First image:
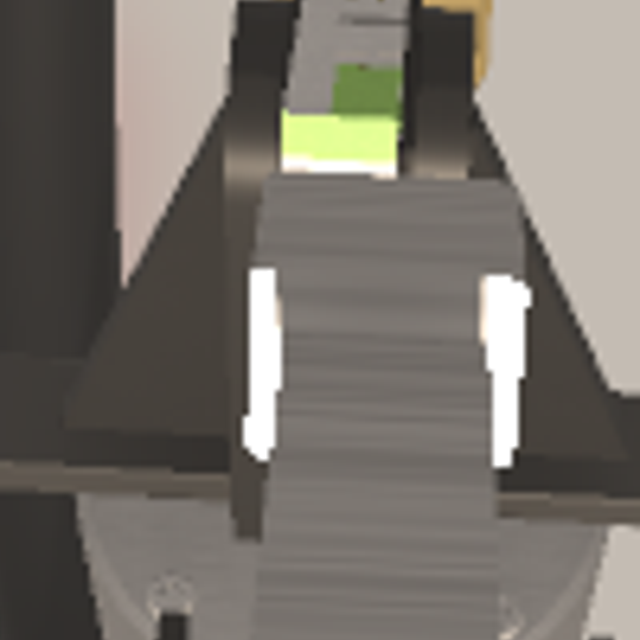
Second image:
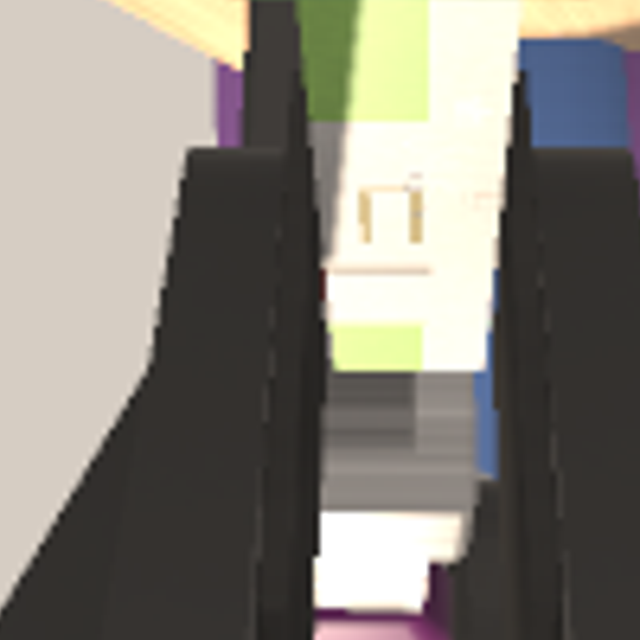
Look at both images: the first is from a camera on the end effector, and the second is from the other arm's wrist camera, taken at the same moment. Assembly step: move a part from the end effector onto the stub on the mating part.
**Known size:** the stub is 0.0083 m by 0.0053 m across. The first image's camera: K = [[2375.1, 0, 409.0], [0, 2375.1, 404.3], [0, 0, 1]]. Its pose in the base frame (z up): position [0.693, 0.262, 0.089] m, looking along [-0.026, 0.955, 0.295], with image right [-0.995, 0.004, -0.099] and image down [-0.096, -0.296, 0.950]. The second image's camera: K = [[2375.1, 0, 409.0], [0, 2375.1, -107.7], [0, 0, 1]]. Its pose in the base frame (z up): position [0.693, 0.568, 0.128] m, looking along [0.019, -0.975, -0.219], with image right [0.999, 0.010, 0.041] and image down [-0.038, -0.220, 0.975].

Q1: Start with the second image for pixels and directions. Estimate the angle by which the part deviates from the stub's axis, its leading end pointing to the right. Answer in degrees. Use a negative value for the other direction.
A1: 1
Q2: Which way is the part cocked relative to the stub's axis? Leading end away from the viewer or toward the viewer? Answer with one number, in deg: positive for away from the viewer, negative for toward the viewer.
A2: 1
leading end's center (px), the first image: (388, 265)
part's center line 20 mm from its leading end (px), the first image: (382, 430)
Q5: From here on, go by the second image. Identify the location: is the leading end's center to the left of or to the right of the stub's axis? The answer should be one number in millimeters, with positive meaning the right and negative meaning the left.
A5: -4
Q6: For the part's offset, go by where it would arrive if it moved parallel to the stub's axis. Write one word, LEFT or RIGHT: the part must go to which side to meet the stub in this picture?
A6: RIGHT
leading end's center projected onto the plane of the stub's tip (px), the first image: (396, 154)
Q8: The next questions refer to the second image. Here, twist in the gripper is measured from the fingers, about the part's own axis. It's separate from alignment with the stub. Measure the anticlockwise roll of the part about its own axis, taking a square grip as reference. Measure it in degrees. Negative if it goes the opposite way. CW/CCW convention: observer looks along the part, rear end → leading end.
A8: 0
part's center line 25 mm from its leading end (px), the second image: (345, 500)
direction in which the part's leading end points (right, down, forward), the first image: [0.01, -0.54, 0.84]
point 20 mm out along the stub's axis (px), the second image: (409, 414)
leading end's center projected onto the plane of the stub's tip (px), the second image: (336, 326)
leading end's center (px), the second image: (343, 404)
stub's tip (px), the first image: (339, 150)
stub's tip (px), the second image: (409, 325)
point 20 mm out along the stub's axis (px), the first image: (322, 281)
